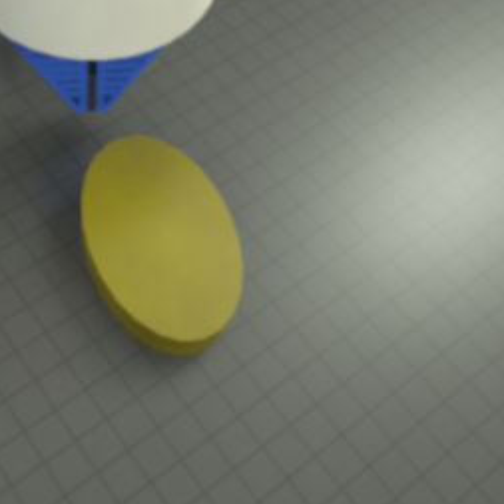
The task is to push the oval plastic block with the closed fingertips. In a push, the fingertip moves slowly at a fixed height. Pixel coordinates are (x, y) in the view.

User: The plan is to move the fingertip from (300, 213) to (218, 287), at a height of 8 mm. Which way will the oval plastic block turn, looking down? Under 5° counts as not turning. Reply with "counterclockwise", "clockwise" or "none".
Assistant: clockwise
